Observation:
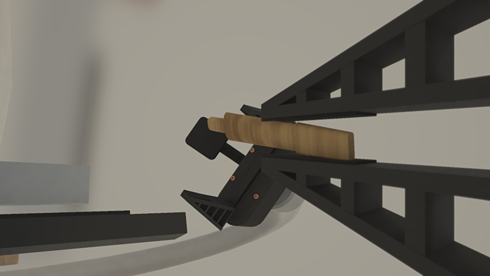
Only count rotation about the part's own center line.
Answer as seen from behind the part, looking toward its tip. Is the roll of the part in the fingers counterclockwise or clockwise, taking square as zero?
Counterclockwise
